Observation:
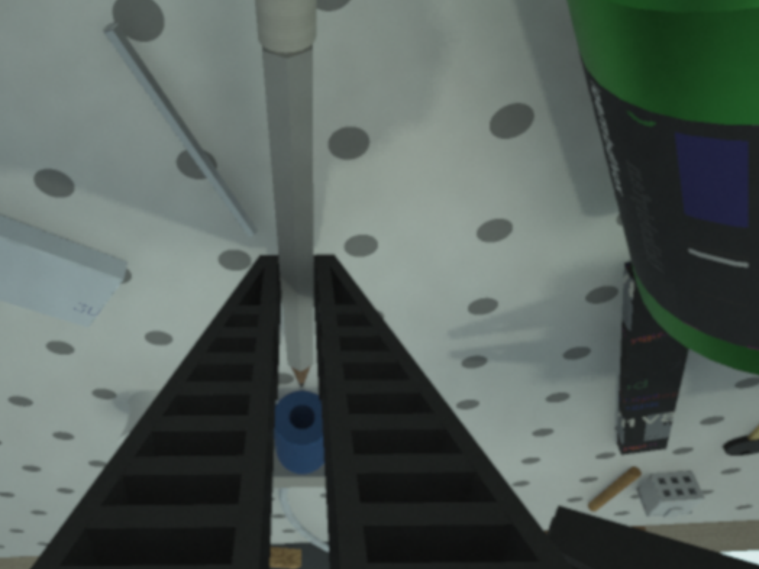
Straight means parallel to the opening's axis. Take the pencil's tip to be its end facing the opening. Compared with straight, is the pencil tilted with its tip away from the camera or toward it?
It's tilted with its tip away from the camera.
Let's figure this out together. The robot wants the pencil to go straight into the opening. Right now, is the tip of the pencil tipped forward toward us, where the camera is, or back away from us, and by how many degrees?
Back away from us, 2 degrees.
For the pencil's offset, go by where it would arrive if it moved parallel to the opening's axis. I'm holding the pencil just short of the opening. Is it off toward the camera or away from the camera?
It's off toward the camera.
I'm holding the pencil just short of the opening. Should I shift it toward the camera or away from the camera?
I should shift it away from the camera.
